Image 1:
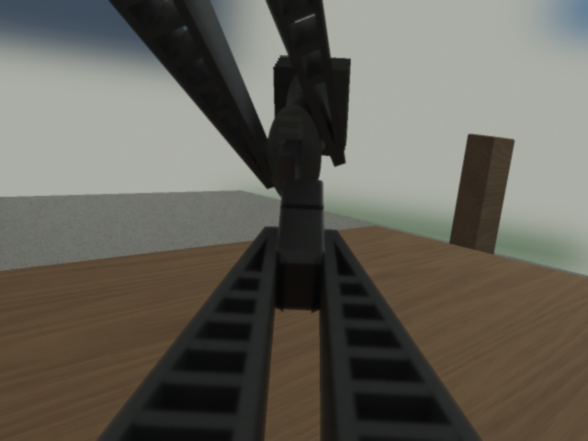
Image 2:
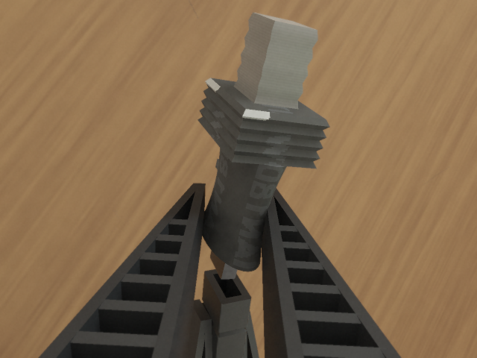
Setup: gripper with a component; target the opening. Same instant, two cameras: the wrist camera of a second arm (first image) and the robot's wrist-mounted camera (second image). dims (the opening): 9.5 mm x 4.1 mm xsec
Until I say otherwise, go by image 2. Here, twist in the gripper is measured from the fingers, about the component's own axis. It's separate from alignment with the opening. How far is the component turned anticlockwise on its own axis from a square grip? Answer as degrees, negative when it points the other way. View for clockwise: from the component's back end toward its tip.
21

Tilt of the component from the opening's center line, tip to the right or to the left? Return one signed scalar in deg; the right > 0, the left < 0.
-7

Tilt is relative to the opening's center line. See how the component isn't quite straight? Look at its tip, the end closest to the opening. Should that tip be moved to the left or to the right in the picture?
Right

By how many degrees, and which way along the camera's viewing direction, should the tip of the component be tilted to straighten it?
3° away from the camera

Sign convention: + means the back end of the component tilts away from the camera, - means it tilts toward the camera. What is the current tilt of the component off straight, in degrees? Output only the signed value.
+3

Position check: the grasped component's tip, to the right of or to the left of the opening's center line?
left

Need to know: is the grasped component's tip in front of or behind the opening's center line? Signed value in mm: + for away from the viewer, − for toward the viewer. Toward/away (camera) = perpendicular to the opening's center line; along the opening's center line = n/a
-4.0

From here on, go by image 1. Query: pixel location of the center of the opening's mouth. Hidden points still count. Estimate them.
(301, 208)

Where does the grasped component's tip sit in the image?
(287, 175)

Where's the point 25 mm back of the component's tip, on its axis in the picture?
(305, 124)

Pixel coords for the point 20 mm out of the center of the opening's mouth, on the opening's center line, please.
(303, 160)

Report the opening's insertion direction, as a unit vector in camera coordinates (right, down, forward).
[-0.03, 0.57, -0.82]

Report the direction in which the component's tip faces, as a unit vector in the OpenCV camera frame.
[-0.17, 0.56, -0.81]

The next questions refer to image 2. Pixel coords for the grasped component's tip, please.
(221, 268)

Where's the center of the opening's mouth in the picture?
(227, 284)

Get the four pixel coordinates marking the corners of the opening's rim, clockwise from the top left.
(212, 274), (227, 271), (242, 294), (226, 298)

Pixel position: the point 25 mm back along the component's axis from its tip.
(246, 171)

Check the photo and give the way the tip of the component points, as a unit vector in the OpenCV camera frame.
[-0.22, 0.90, 0.38]

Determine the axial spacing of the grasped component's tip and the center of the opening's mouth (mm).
7.6

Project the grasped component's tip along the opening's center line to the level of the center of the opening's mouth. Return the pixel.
(219, 294)

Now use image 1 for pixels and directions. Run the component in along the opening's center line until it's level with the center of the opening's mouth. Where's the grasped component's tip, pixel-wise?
(286, 194)

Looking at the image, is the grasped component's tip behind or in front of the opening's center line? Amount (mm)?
2.9 mm in front

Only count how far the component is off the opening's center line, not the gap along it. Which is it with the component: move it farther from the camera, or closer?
Move it farther from the camera, 2.9 mm.
